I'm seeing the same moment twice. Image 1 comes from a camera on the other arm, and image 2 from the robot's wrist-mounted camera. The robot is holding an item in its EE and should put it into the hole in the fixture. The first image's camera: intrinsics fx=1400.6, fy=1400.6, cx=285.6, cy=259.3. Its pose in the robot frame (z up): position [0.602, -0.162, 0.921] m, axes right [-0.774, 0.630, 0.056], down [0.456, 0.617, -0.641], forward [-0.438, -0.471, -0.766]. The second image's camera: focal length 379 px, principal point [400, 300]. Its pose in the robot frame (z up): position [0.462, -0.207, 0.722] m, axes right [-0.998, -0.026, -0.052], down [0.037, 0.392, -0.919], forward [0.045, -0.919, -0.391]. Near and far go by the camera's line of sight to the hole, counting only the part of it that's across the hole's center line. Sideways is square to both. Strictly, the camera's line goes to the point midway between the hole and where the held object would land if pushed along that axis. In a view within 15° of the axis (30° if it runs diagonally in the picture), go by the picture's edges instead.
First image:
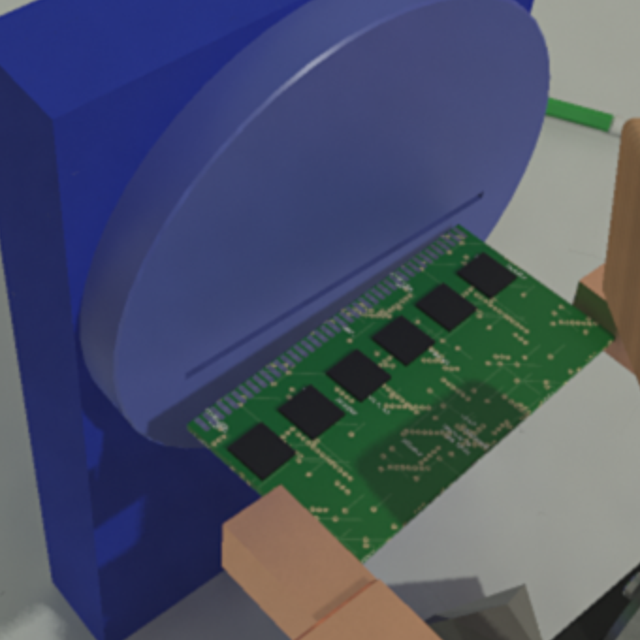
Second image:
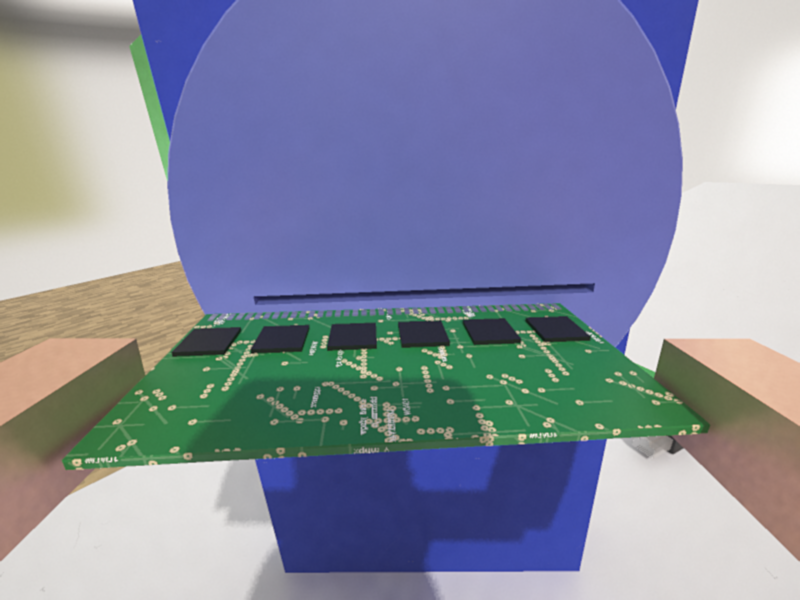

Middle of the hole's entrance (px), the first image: [343, 280]
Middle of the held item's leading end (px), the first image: [331, 318]
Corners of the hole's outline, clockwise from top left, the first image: [190, 370], [479, 193], [478, 200], [189, 377]
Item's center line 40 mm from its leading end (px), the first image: [475, 432]
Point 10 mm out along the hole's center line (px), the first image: [373, 309]
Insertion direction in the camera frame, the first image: [-0.63, -0.62, 0.47]
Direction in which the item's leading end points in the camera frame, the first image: [-0.71, -0.55, 0.44]
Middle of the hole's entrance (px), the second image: [420, 294]
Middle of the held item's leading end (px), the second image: [388, 311]
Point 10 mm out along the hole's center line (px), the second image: [421, 311]
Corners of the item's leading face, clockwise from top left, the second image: [215, 313], [551, 302], [550, 308], [216, 319]
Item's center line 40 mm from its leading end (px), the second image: [402, 422]
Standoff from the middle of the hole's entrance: 5.7 mm
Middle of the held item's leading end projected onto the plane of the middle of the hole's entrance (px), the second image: [390, 301]
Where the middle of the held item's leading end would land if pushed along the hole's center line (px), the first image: [315, 302]
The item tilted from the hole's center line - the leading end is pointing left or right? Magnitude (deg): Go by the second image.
Left, 6°
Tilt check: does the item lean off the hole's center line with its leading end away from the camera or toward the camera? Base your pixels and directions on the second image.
Away
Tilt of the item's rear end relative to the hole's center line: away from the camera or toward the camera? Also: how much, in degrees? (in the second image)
Toward, 2°
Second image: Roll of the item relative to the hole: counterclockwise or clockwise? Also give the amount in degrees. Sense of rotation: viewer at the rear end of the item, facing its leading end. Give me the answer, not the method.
Clockwise, 3°
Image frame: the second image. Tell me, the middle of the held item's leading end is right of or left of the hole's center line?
Left
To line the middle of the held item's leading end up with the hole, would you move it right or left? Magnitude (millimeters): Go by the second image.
Right, 7.7 mm
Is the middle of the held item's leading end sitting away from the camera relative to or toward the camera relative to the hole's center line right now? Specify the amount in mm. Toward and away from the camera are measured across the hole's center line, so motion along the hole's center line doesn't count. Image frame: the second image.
Away, 2.3 mm
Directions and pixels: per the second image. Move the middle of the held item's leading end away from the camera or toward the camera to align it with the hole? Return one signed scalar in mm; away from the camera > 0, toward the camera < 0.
-2.3
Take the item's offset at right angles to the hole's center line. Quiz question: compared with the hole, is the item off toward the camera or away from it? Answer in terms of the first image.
Toward it
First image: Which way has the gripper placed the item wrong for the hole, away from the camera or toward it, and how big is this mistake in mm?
Toward the camera, 2.5 mm.
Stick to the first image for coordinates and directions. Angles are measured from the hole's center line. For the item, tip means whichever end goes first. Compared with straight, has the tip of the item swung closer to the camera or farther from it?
closer
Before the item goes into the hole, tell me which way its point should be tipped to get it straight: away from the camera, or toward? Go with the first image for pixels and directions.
Away
